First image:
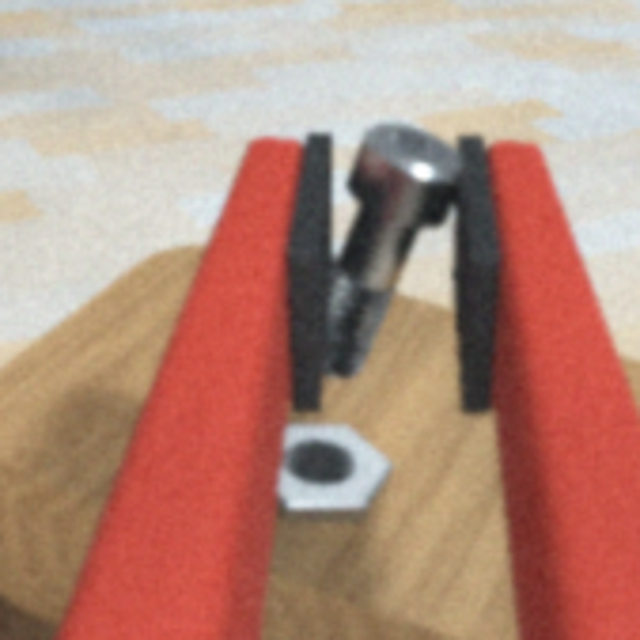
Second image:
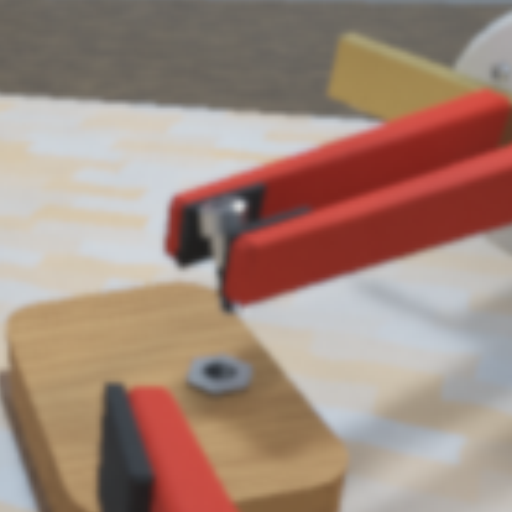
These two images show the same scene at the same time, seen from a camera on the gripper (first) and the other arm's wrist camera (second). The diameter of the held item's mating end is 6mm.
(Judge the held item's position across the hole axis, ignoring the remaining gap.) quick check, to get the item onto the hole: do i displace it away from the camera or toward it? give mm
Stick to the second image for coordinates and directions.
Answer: toward the camera, 2 mm

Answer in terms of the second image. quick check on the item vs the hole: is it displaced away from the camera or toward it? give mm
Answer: away from the camera, 2 mm

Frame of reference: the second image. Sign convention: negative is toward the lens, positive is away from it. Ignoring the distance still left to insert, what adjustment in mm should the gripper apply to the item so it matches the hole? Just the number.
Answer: -2

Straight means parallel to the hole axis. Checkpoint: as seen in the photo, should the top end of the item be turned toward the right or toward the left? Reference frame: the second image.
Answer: right

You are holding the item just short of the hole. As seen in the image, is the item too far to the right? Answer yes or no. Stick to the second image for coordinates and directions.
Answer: Yes

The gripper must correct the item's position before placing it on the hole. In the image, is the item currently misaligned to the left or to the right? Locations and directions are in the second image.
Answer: To the right

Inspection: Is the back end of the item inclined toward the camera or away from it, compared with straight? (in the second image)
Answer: The back end is inclined 9.8° away from the camera.

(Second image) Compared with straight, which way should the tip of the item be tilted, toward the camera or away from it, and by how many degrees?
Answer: Away from the camera, 9.8°
